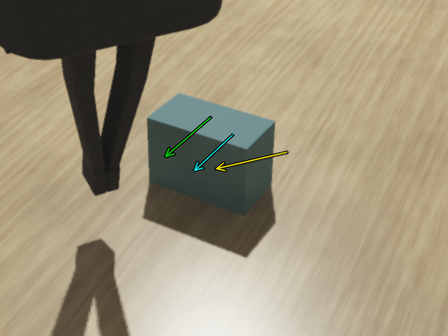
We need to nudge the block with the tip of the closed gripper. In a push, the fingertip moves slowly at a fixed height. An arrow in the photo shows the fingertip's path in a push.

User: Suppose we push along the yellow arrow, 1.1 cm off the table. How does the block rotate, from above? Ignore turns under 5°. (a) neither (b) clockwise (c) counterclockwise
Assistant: b
